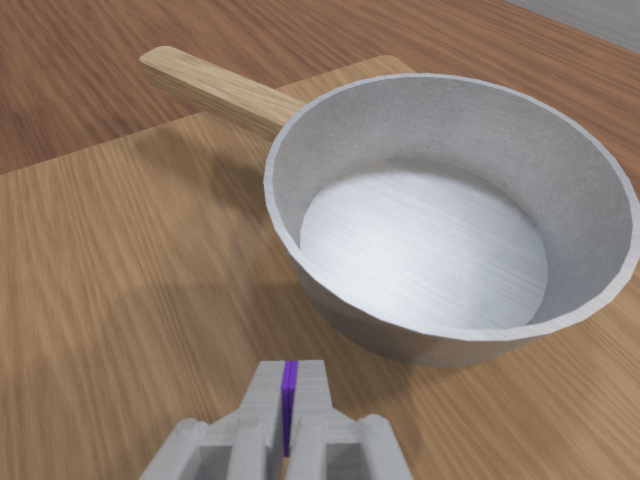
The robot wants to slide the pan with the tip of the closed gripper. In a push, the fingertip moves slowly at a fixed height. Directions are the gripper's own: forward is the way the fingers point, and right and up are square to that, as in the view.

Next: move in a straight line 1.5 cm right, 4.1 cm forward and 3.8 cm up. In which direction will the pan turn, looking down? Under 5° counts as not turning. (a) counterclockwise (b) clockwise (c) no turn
b
